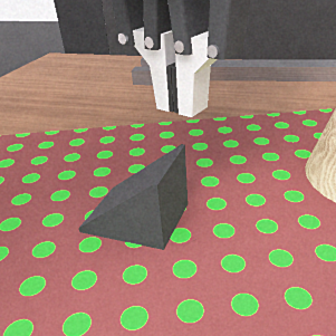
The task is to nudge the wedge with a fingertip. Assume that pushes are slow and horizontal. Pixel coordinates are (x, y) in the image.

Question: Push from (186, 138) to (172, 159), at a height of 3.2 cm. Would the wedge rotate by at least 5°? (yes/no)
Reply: yes
